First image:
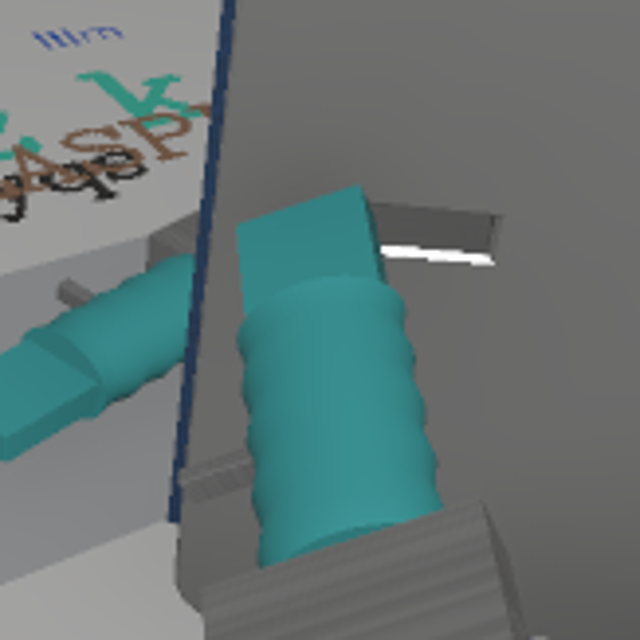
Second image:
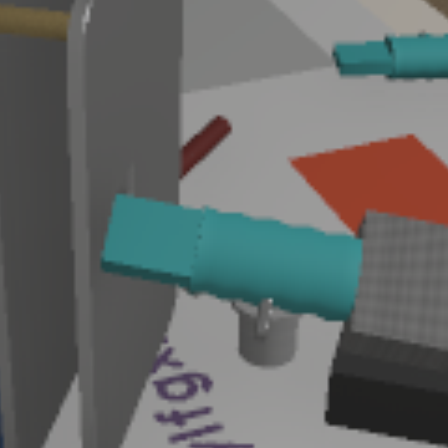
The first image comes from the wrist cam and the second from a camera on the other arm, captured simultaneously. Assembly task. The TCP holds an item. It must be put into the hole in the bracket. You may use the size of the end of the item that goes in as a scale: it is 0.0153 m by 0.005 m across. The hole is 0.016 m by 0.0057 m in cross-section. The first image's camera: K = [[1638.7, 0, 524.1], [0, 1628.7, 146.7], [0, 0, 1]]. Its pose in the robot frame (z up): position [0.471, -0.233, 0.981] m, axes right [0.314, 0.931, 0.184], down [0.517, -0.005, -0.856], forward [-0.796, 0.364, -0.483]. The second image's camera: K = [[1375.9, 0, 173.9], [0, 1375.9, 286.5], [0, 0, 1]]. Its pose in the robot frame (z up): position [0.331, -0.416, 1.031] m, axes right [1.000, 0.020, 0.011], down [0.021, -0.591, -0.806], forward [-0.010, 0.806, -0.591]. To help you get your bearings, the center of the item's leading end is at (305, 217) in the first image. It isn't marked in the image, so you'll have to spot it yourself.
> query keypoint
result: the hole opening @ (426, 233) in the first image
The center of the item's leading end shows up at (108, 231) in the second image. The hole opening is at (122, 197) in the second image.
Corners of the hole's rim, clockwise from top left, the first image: (363, 206), (496, 219), (488, 258), (356, 246)
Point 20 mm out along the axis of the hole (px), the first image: (437, 333)
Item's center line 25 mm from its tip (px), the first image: (328, 375)
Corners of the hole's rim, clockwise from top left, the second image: (132, 166), (132, 189), (112, 229), (112, 206)
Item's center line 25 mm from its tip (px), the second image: (230, 256)
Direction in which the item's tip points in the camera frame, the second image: [-0.98, -0.19, -0.01]
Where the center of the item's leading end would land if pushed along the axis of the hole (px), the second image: (103, 231)
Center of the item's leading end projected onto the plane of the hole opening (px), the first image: (305, 213)
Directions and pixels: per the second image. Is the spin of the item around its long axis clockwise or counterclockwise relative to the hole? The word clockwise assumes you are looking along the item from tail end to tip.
Counterclockwise
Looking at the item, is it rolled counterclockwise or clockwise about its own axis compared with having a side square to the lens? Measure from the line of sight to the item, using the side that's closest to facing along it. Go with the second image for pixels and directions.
Clockwise
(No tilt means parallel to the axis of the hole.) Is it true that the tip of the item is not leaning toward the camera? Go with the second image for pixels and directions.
No
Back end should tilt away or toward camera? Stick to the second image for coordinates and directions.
toward
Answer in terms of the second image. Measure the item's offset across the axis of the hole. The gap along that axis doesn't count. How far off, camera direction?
12.7 mm too close to the camera.
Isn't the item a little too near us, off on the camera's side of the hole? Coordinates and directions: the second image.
Yes
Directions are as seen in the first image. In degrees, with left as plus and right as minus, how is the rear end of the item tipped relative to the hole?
-5°
